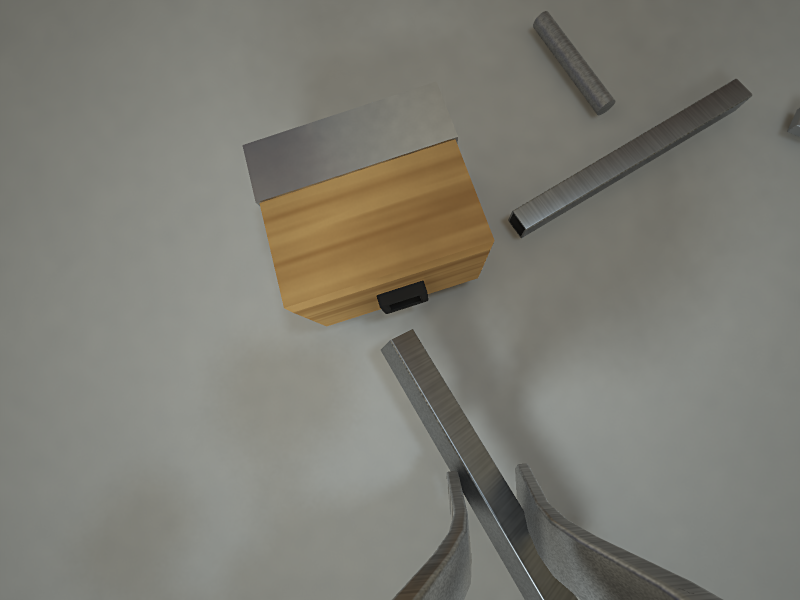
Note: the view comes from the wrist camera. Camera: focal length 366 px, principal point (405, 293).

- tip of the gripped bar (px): (396, 339)
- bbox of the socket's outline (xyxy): [388, 295, 421, 311]
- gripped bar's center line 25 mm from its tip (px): (435, 405)
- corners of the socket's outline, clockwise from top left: (388, 305), (420, 295), (421, 301), (392, 311)
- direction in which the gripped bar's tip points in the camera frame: [-0.51, -0.83, 0.23]
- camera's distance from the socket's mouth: 12.7 cm
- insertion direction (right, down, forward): [-0.29, -0.93, 0.22]
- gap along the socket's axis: 10.9 mm
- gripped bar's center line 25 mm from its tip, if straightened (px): (418, 413)
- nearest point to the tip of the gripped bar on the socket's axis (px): (414, 333)

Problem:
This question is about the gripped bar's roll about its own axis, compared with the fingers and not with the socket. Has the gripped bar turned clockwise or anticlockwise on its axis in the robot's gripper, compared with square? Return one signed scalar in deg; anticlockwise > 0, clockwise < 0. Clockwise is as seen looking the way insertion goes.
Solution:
-29

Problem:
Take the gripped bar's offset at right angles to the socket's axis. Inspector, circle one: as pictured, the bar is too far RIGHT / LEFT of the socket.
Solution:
Left

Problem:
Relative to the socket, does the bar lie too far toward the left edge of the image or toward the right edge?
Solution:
It lies too far toward the left edge.

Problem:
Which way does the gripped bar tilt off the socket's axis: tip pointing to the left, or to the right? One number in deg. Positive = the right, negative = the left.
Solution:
-14

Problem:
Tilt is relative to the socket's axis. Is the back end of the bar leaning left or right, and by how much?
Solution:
Right, 14°

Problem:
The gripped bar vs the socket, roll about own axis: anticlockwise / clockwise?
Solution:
clockwise

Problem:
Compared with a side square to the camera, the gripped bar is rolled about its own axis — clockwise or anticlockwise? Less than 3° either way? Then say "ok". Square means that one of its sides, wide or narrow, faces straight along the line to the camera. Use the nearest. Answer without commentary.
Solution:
clockwise

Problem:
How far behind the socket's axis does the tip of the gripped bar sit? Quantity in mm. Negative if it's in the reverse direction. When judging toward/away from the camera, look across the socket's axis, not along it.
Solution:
+0.6
